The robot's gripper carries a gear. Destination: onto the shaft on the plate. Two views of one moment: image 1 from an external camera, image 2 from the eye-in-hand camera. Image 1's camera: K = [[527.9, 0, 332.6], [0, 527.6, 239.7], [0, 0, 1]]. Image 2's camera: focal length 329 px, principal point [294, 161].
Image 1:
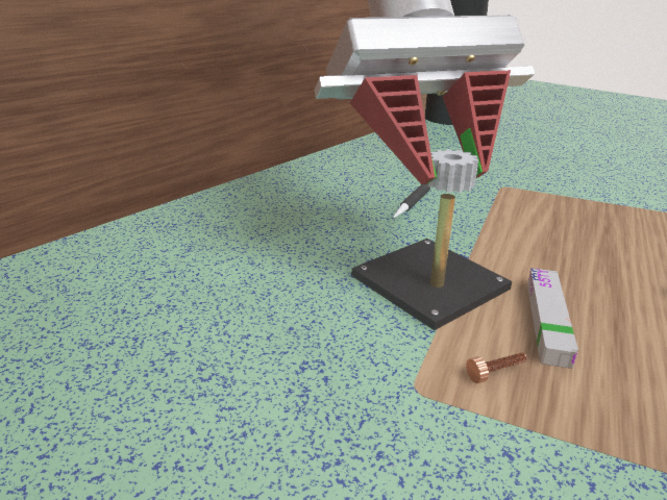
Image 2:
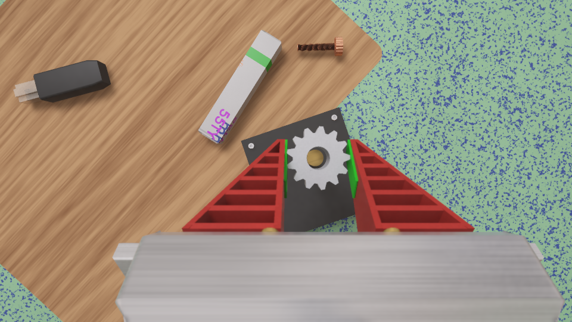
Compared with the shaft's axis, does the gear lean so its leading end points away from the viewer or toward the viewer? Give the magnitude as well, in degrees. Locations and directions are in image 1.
0°
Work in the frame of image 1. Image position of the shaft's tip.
[447, 196]
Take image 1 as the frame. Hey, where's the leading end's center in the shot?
[449, 183]
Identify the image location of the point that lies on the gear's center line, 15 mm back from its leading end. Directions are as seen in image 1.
[452, 157]
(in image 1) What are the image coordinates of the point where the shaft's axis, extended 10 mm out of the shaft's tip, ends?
[450, 179]
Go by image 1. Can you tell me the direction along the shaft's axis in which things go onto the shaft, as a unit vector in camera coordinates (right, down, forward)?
[-0.01, 0.88, 0.47]
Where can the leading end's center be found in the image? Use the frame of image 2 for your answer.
[315, 158]
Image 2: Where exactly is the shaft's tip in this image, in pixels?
[315, 157]
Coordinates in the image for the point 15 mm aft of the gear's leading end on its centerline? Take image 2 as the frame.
[318, 158]
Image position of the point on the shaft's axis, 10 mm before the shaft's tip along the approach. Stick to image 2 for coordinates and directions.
[316, 157]
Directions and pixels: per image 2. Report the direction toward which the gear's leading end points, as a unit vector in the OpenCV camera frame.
[0.00, -0.01, 1.00]
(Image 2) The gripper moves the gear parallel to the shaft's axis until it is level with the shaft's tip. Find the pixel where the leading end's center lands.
[314, 158]
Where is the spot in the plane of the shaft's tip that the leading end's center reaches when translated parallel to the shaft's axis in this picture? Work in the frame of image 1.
[448, 196]
